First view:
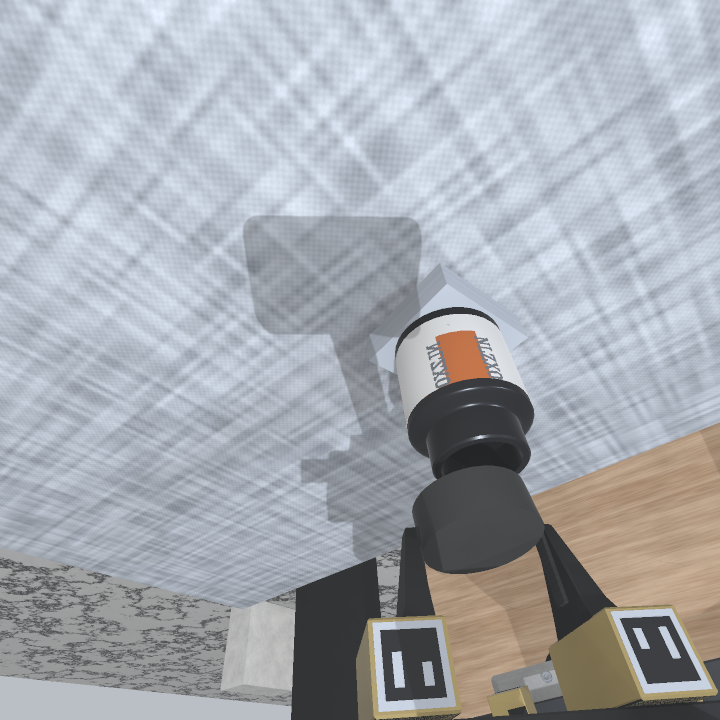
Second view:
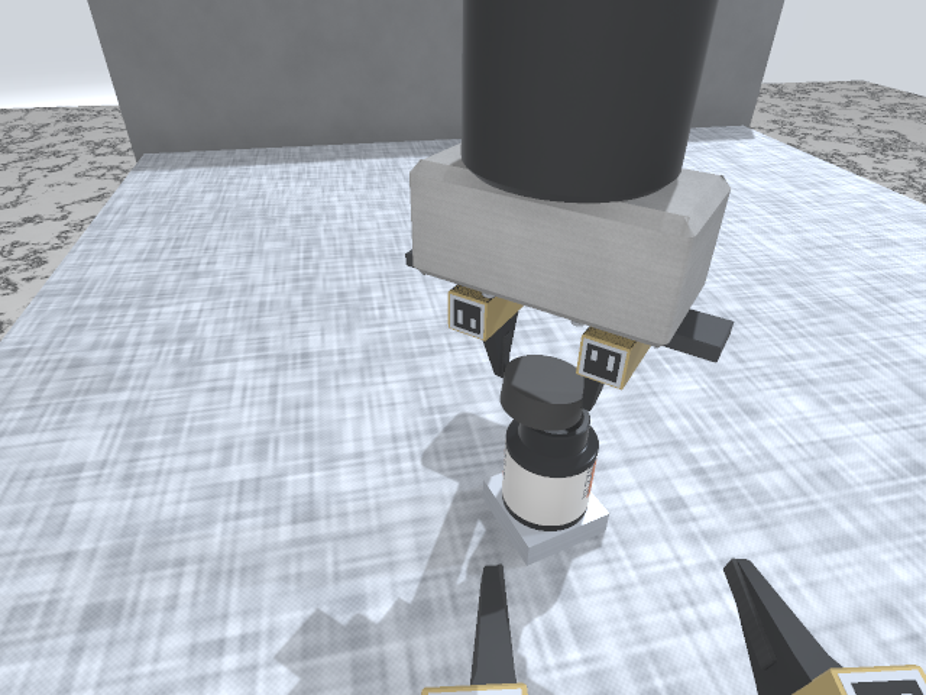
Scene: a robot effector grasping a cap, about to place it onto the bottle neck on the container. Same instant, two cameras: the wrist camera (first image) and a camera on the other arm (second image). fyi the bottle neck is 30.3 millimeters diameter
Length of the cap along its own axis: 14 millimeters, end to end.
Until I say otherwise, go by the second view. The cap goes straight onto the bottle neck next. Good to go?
No. Swing the cap's back end 6 deg to the left and 4 deg nearer to the camera, pivoting on its leading end. Shift the cap 6.7 mm to the right and 4.6 mm further from the camera. Then guide it straight on.
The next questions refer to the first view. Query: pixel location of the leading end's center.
(468, 501)
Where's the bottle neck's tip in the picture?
(481, 465)
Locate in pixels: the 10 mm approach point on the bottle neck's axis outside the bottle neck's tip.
(490, 495)
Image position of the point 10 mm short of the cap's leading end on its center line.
(479, 531)
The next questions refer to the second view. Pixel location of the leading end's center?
(540, 404)
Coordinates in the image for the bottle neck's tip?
(555, 414)
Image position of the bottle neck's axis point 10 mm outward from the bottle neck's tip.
(557, 396)
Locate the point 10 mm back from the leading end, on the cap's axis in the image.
(545, 385)
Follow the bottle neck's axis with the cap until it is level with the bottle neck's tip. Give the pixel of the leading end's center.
(538, 419)
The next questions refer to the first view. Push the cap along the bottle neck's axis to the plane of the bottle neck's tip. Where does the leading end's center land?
(462, 477)
